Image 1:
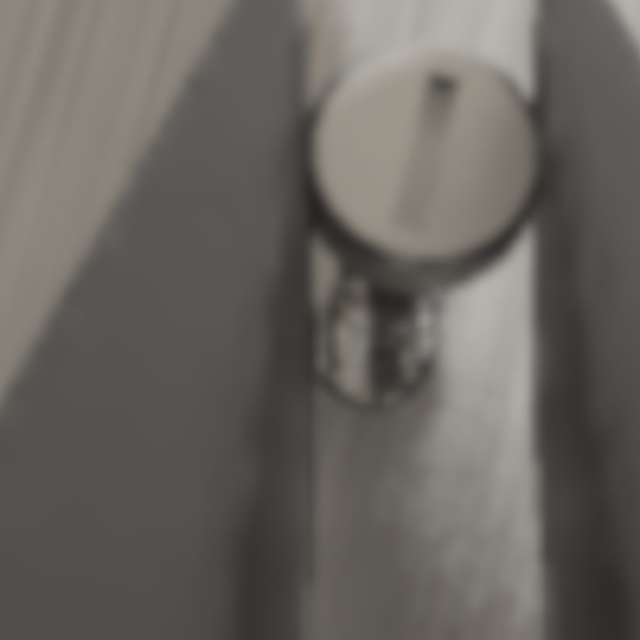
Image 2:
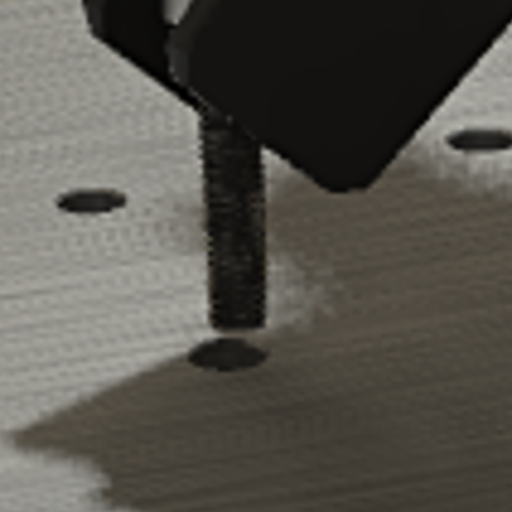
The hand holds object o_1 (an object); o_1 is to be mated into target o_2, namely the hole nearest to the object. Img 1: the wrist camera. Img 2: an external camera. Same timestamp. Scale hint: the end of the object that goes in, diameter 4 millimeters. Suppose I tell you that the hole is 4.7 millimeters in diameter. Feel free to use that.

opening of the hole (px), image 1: x=370, y=347
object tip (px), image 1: x=370, y=352
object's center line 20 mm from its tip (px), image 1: x=418, y=177
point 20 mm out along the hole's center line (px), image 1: x=379, y=169
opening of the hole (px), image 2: x=227, y=354
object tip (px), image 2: x=238, y=323
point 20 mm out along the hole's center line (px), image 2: x=224, y=45
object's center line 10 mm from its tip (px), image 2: x=232, y=168
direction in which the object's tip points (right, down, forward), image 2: [0.10, 0.89, 0.44]
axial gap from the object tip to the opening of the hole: 1.9 mm
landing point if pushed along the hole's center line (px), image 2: x=238, y=351
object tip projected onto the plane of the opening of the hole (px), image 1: x=369, y=367
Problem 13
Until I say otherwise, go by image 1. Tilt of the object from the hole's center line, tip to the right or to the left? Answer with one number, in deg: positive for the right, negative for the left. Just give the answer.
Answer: -4
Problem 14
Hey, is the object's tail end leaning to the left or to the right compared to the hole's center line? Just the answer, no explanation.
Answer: right
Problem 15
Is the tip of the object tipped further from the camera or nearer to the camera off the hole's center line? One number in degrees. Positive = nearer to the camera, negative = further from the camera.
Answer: 0
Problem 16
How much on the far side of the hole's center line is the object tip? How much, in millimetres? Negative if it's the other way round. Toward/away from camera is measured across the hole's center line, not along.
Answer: -0.8
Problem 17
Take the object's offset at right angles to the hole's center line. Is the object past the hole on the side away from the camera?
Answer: No
